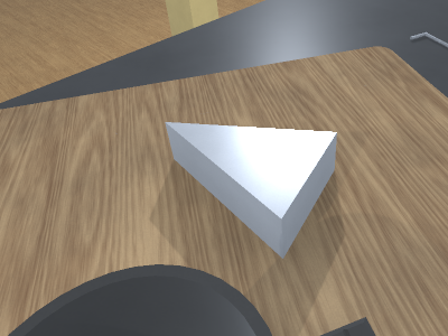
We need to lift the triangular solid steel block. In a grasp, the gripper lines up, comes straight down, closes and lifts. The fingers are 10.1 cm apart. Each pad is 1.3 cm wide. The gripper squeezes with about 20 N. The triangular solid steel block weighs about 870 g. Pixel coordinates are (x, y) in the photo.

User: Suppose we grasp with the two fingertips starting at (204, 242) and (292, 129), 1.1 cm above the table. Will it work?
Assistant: Yes
